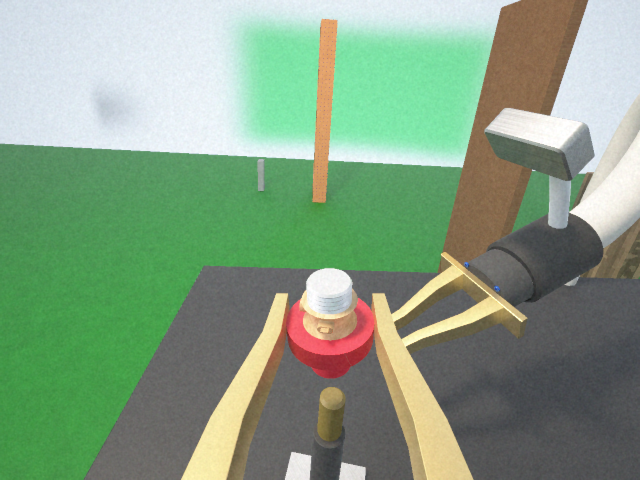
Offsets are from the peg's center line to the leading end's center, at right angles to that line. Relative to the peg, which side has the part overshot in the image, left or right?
Left
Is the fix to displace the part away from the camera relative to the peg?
Yes
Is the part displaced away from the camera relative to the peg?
No
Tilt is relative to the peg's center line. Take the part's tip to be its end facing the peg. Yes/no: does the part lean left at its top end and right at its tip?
yes
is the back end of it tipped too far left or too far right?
left
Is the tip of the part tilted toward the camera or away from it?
away
